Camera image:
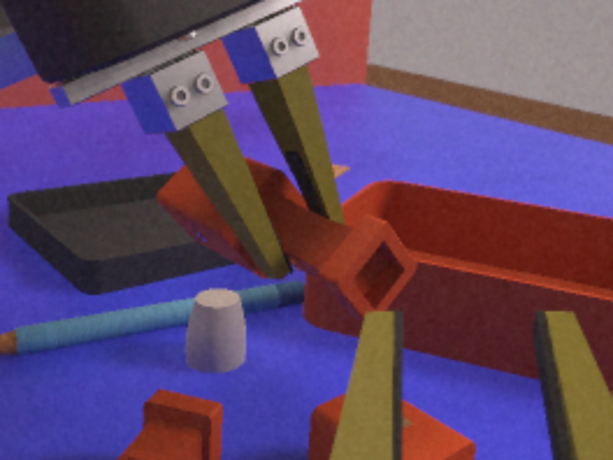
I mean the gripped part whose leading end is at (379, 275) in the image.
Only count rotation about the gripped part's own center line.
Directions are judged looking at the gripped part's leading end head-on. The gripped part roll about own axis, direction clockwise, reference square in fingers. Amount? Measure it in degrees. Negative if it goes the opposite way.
-20
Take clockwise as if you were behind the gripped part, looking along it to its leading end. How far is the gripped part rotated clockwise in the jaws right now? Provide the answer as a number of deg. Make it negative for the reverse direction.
20
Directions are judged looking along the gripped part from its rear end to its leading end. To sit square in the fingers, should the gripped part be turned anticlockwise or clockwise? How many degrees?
anticlockwise, 20 degrees
